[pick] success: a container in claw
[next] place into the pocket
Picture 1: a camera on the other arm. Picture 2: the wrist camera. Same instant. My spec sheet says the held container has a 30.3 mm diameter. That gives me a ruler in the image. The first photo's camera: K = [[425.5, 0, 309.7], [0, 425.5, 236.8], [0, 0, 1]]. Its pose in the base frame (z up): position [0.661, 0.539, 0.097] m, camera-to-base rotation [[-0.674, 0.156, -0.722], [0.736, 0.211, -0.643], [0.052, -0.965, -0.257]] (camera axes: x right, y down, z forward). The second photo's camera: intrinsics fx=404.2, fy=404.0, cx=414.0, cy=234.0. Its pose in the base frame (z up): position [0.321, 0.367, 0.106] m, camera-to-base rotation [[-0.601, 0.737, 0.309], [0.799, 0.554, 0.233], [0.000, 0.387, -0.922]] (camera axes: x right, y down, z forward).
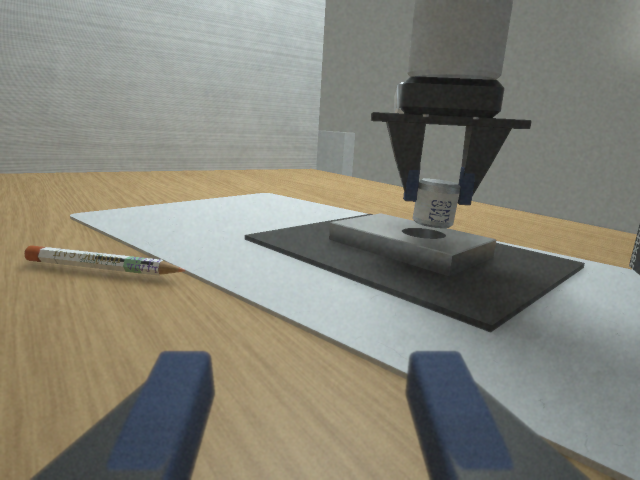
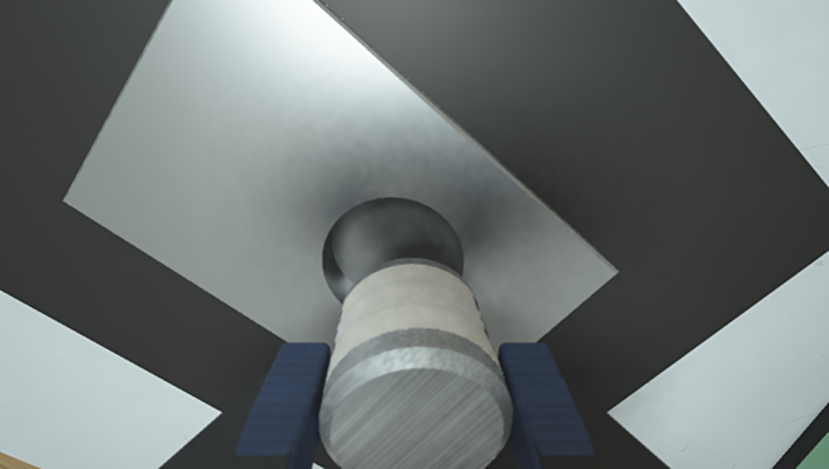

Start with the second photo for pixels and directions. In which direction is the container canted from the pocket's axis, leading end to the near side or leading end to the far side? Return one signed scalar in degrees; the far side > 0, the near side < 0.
0
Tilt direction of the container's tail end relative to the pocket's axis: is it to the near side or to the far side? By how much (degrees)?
0°
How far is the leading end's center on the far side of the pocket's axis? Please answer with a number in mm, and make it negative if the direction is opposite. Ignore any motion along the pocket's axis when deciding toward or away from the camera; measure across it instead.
7.3
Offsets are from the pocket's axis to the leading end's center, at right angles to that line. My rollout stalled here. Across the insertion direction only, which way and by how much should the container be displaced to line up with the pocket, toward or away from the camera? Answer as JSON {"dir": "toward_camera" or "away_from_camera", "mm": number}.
{"dir": "toward_camera", "mm": 7.3}
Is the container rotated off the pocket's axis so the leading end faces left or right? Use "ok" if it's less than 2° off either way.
left
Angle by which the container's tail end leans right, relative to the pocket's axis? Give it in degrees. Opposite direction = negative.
3
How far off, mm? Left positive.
-4.6 mm
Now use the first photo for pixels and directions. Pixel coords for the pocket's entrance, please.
(423, 233)
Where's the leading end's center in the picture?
(432, 223)
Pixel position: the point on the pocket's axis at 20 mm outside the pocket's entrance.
(426, 208)
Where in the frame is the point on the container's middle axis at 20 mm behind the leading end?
(436, 197)
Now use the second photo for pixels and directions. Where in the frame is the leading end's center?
(409, 314)
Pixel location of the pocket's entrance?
(393, 265)
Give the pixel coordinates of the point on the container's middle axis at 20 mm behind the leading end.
(413, 377)
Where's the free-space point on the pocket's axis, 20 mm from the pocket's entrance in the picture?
(387, 312)
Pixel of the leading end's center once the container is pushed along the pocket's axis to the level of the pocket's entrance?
(410, 292)
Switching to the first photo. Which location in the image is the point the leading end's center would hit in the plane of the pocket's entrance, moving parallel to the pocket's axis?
(430, 235)
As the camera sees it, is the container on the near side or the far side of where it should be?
the near side
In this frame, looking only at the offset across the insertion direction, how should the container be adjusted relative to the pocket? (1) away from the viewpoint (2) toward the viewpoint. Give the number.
1
